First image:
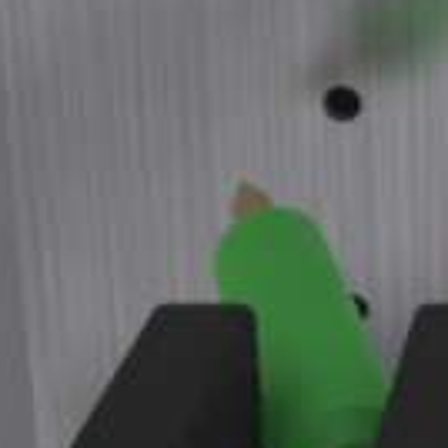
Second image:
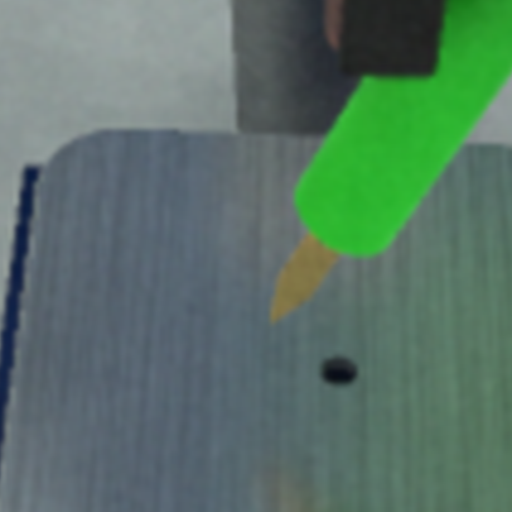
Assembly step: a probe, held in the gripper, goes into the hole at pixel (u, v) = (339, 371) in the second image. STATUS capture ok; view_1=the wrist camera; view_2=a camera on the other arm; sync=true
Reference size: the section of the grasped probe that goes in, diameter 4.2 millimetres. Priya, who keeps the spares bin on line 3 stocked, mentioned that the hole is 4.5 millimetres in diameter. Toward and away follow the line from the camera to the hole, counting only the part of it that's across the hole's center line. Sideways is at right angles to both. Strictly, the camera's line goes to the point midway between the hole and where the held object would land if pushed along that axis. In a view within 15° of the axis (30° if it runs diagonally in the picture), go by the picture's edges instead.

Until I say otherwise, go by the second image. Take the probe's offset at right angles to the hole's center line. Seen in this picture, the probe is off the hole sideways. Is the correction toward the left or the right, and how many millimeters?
Toward the right, 8 mm
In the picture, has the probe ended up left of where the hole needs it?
Yes
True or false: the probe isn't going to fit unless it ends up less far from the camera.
False
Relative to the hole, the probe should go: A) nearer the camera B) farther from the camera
B
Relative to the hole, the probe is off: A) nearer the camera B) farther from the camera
A
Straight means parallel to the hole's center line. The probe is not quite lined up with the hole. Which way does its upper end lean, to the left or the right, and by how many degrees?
To the right, 22°
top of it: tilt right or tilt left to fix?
left
